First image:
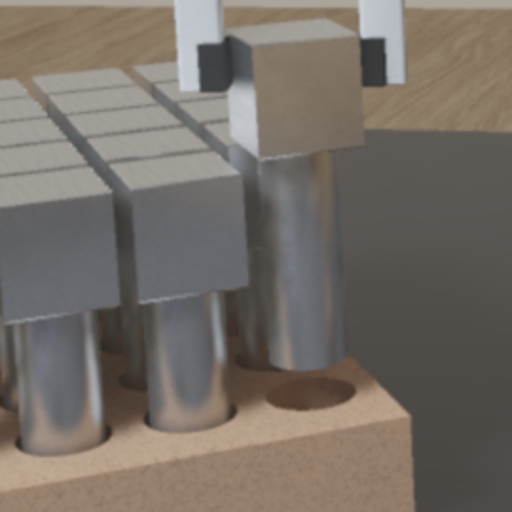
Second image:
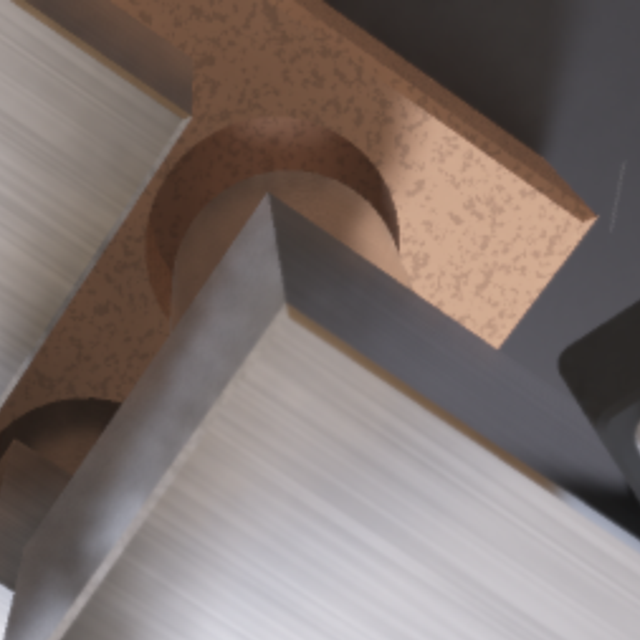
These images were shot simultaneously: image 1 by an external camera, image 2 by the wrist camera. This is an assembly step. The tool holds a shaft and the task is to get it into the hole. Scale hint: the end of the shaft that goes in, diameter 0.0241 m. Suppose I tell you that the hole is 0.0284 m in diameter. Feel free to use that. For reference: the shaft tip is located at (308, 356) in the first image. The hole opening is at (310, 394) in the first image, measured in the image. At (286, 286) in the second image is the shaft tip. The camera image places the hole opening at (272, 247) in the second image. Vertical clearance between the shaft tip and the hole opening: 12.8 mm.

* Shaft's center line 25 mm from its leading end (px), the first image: (304, 278)
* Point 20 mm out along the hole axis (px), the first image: (307, 332)
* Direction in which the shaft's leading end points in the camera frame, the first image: [0.03, 0.98, 0.17]
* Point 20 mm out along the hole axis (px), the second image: (278, 288)
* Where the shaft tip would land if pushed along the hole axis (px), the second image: (281, 260)
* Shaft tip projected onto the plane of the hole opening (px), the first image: (310, 396)
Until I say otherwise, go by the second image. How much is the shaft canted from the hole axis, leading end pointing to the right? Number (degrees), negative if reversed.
0
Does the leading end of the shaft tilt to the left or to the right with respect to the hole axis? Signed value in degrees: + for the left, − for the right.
0
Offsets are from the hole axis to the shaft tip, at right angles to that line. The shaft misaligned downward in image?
Yes
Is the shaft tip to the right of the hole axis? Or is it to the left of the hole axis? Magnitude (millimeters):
1.1 mm right
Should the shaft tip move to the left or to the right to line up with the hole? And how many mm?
1.1 mm left
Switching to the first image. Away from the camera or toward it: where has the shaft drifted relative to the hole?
Toward it
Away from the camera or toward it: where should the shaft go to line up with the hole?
Away from it
